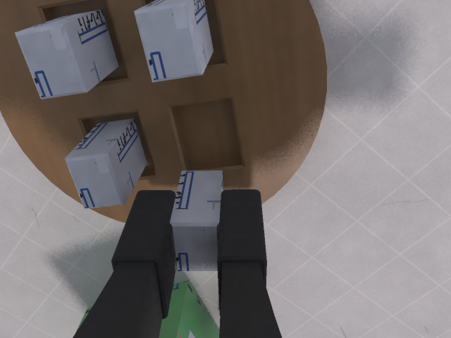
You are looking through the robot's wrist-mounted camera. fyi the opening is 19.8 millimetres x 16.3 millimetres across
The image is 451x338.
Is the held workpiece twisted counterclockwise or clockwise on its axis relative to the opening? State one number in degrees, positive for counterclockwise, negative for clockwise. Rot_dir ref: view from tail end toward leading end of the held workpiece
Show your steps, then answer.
Across its leading end, its midline runs from [186, 192] to [221, 191]
Matched to the opening, that would run from [186, 194] to [220, 189]
So it's rolled about 9° clockwise
Final answer: -9
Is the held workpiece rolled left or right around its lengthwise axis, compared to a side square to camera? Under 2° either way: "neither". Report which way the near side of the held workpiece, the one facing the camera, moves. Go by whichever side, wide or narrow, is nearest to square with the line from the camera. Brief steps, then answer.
Across its leading end, its midline runs from [186, 192] to [221, 191]
Square to the camera, that would run from [186, 189] to [220, 194]
So it's rolled about 9° left
Final answer: left
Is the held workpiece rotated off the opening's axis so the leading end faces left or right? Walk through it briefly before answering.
Leading end at [203, 192]
20 mm back along its center line: [197, 238]
If it were straight, that would be at [192, 236]
The difference has a component of 5.2 px right
At about 4.27 px/mm, that's 5.2 / 4.27 = 1.2 mm
Its tail end leans asin(1.2 / 20) = 3° that way, so its leading end points left
Final answer: left
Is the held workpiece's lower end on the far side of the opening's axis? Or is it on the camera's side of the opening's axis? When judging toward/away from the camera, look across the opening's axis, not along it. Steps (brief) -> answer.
Leading end at [203, 192], opening at [207, 137]
Gap along the axis ≈ 6.3 mm
Pushed straight in, it lands at [206, 180]
Its miss has a component of 41.7 px away from the camera
Scale that way ≈ 3.13 px/mm
Offset = 41.7 / 3.13 = 13.3 mm
Final answer: far side
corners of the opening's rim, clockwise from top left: [170, 107], [230, 99], [242, 166], [186, 172]
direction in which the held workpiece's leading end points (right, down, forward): [0.02, -0.50, 0.87]
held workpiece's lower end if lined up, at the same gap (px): [204, 147]
